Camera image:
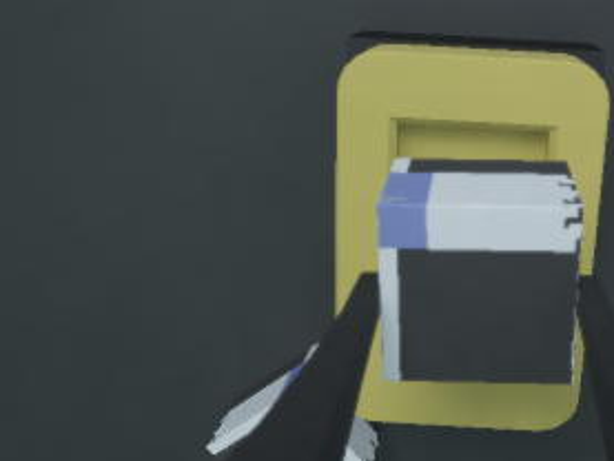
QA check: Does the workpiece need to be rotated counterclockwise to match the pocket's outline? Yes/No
No
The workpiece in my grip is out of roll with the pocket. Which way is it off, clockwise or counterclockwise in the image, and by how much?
Counterclockwise, by 2°.
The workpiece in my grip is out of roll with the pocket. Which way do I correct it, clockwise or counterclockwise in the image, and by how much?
Clockwise, by 2°.
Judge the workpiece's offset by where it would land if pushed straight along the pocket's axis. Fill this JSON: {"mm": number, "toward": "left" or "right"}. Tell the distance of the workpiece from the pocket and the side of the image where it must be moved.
{"mm": 3.0, "toward": "left"}
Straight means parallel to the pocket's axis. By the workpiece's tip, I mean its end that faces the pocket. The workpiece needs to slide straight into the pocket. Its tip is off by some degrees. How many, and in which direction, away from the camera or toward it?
3 degrees, toward the camera.
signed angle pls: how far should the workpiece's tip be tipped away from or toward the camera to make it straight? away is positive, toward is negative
+3°
